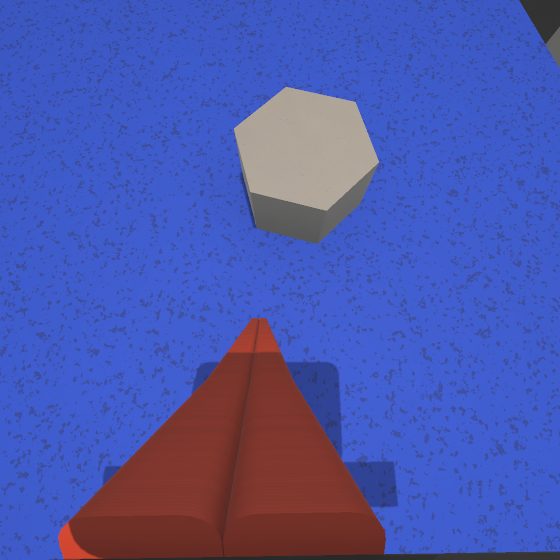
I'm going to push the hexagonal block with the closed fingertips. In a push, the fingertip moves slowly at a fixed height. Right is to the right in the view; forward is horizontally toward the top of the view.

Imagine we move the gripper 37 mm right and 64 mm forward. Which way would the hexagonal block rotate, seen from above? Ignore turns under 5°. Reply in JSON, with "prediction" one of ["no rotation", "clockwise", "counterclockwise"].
{"prediction": "counterclockwise"}

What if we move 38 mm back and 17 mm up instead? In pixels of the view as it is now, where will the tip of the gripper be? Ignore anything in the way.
(254, 420)

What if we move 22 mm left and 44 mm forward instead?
(216, 236)

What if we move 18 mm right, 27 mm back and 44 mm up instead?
(309, 397)
